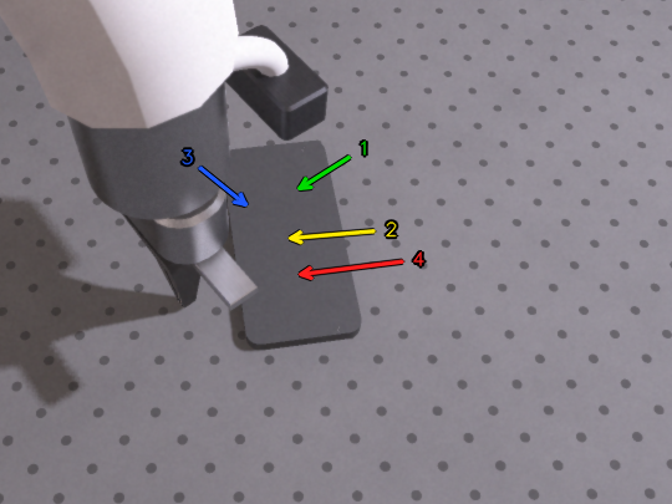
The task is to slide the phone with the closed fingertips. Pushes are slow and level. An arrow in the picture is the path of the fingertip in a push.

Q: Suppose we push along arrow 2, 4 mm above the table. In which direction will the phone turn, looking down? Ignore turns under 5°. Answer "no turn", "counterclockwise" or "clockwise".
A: no turn
